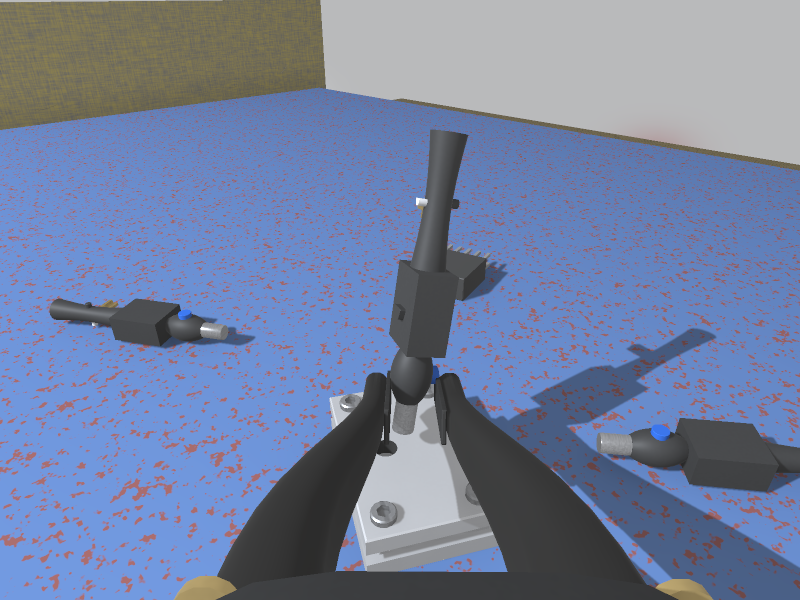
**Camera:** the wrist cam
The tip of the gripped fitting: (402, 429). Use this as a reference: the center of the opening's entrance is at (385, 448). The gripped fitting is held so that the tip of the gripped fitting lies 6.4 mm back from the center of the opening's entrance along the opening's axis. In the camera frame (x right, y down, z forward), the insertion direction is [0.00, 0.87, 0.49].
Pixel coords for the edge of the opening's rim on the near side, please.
(385, 456)

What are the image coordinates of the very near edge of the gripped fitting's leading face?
(403, 435)

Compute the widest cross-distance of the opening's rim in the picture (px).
23 px

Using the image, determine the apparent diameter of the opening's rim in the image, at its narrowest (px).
17 px

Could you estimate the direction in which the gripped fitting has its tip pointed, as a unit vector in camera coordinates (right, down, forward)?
[-0.14, 0.96, 0.25]

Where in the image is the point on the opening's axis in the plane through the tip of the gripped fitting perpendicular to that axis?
(385, 430)

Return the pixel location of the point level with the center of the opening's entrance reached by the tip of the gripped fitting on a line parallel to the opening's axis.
(402, 447)

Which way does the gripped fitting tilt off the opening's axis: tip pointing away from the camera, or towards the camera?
Towards

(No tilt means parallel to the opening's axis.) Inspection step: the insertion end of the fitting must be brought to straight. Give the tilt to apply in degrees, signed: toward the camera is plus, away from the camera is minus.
-15°

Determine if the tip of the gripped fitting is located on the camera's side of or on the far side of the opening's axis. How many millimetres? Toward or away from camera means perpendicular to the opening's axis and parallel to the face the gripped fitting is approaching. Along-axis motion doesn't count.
Far side, 0.1 mm

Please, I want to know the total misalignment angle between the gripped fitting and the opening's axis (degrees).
17°
